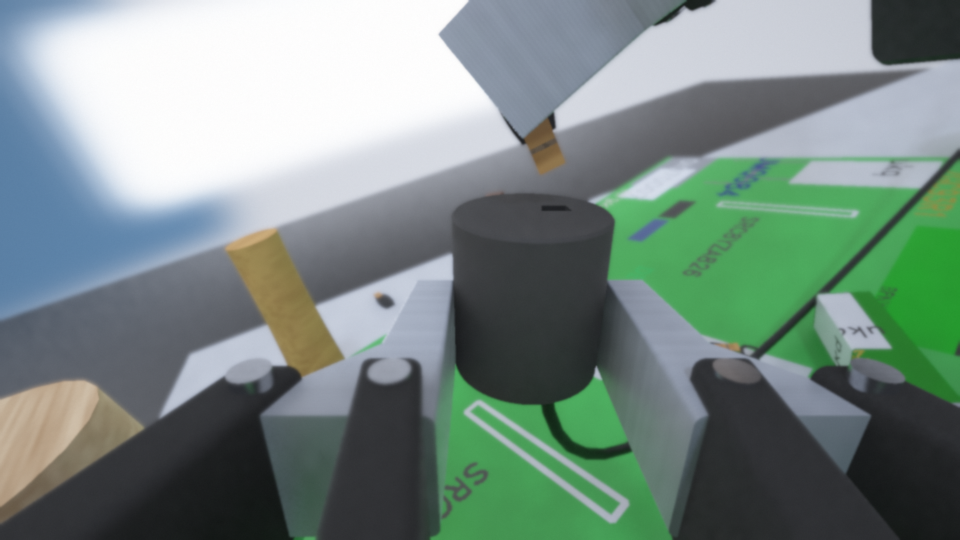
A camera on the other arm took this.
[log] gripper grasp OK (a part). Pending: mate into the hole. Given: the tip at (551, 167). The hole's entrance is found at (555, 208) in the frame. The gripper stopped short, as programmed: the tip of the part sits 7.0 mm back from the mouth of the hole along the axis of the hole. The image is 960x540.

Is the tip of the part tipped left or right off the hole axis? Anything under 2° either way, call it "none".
right
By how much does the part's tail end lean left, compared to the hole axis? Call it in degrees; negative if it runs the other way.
26
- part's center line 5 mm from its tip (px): (540, 140)
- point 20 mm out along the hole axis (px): (564, 84)
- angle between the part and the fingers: 74°
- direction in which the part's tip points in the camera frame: [0.44, 0.83, 0.34]
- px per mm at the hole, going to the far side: 1.6
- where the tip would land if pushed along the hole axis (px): (548, 208)
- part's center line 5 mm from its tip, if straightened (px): (553, 137)
